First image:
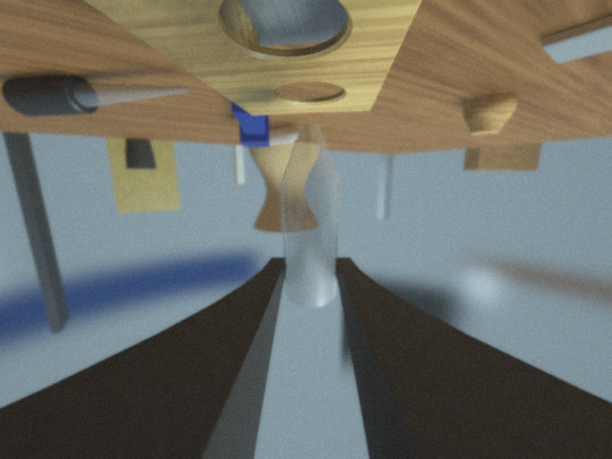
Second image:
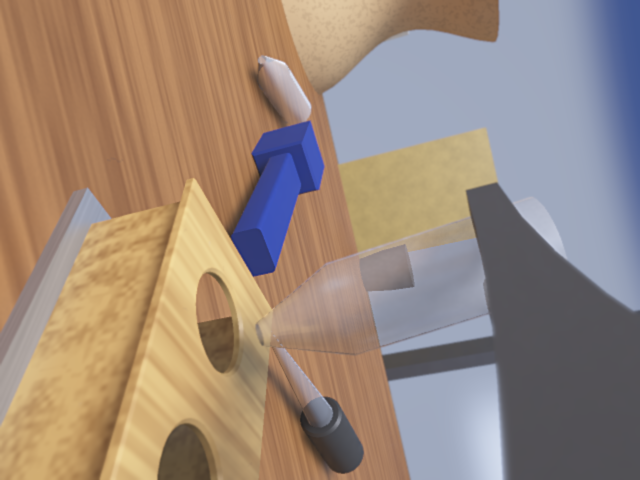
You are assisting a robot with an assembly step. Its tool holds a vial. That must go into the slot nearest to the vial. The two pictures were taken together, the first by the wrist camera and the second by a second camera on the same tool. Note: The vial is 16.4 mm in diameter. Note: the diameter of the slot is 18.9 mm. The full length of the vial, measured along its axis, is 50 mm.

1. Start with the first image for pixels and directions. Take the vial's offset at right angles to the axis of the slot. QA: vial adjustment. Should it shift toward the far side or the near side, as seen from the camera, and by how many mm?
Far side, 6 mm
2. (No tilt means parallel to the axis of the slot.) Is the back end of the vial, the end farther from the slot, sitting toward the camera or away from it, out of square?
Away from it
